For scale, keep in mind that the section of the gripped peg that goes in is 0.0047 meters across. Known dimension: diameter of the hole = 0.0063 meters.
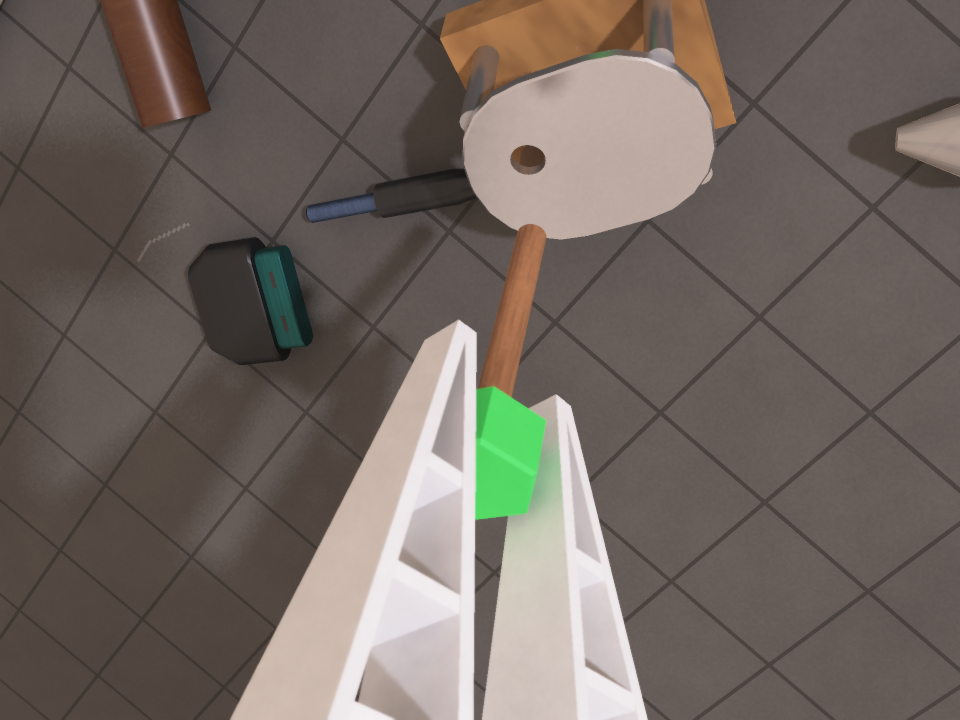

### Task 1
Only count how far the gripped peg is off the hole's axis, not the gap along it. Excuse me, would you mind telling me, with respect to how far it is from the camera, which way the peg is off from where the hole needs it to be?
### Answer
Too near the camera
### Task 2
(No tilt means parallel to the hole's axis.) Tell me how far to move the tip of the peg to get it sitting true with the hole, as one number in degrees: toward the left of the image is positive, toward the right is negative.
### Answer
4°
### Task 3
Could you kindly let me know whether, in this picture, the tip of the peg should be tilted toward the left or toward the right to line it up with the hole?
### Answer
The tip should be tilted toward the left.
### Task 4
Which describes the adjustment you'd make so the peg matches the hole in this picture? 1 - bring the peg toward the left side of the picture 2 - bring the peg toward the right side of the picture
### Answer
1
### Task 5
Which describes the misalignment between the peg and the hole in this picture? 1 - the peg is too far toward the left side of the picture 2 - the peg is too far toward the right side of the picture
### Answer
2
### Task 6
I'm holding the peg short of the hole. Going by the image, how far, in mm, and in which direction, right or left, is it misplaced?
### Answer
2.1 mm, right
